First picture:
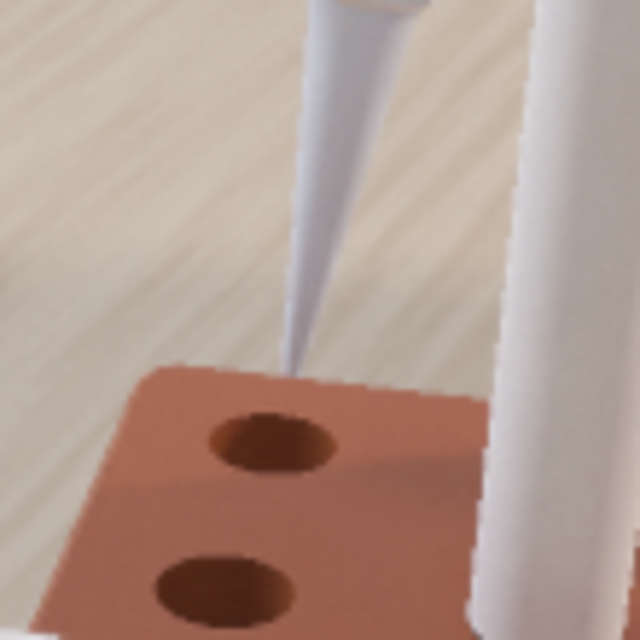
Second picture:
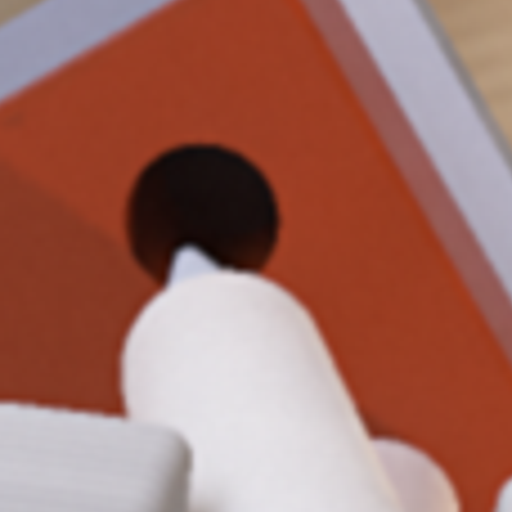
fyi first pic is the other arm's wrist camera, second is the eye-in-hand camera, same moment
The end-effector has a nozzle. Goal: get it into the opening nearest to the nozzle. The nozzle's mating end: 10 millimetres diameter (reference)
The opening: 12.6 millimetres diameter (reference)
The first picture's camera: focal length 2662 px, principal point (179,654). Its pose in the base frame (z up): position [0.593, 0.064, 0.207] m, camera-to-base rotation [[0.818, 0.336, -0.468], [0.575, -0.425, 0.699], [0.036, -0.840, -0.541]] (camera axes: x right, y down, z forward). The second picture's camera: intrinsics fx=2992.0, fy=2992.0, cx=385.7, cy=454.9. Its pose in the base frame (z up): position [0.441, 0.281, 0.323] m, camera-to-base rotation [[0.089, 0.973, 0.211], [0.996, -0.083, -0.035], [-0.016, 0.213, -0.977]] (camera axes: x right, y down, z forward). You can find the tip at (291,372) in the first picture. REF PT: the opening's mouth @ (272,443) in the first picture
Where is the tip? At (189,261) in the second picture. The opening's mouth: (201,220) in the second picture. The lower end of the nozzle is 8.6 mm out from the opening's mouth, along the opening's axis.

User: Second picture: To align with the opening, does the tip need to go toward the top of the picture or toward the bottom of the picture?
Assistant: Up
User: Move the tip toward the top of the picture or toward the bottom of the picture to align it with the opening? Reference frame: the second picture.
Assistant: Up
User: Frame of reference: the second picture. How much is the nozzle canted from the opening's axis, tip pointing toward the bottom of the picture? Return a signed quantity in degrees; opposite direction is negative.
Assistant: -3
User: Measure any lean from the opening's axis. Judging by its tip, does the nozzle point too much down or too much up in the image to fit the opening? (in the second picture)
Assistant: up
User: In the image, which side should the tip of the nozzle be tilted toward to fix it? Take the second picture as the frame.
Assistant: Right
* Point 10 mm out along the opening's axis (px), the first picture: (278,351)
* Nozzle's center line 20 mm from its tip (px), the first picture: (331,172)
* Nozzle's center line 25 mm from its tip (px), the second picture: (211,330)
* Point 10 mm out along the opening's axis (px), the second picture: (191,238)
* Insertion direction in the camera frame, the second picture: [0.02, -0.21, 0.98]
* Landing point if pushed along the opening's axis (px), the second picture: (197,245)
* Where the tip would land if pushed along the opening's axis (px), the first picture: (286,451)
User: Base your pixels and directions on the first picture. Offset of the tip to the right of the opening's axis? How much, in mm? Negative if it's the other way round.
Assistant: 1
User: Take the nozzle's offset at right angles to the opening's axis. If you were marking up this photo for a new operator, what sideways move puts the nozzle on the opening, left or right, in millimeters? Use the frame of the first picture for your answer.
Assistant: Left, 1 mm
